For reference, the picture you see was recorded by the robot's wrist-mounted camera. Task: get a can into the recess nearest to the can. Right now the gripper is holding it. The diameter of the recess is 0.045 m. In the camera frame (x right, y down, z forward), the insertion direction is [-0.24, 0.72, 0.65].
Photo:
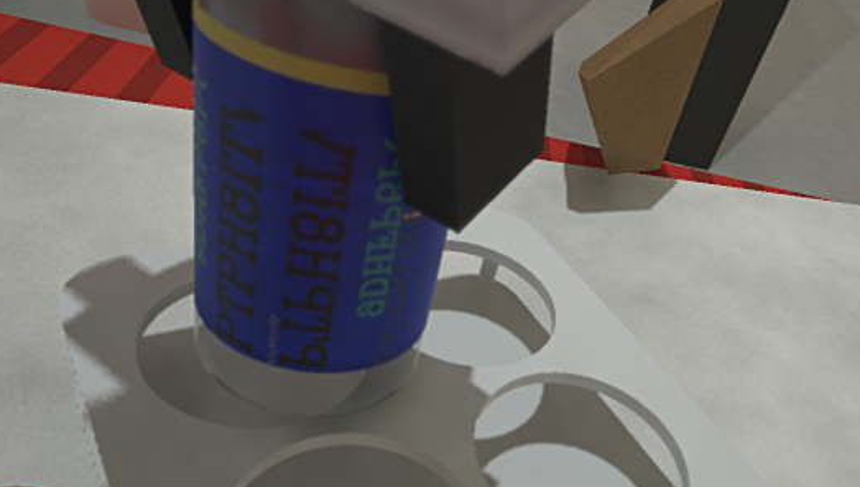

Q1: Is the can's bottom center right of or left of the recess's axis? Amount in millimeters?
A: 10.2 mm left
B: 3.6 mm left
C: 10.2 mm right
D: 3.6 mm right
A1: C
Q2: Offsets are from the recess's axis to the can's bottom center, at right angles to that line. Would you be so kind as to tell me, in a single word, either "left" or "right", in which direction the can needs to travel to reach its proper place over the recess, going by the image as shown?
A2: left
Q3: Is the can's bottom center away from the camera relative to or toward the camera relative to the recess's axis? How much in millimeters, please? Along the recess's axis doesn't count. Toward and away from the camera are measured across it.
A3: Toward, 2.0 mm
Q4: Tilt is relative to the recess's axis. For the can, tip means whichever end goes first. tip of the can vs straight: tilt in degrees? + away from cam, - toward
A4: -4.5°
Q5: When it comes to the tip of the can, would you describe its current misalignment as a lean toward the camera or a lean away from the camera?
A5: Toward
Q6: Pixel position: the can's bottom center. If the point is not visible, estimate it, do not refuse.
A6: (310, 345)
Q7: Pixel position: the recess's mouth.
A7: (257, 341)
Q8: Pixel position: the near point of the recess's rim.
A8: (249, 428)
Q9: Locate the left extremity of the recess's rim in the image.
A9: (136, 334)
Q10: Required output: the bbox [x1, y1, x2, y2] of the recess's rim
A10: [135, 271, 369, 428]
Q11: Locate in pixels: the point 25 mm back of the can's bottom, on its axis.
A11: (322, 241)
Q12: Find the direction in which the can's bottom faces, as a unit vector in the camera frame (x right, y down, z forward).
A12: [-0.24, 0.77, 0.59]
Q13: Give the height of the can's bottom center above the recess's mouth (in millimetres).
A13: 1.7 mm
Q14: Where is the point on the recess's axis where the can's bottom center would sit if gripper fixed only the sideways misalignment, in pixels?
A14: (258, 335)
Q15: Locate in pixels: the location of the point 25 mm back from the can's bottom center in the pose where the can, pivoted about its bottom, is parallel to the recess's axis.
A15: (319, 247)
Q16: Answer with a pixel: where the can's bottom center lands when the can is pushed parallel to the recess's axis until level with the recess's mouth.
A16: (309, 351)
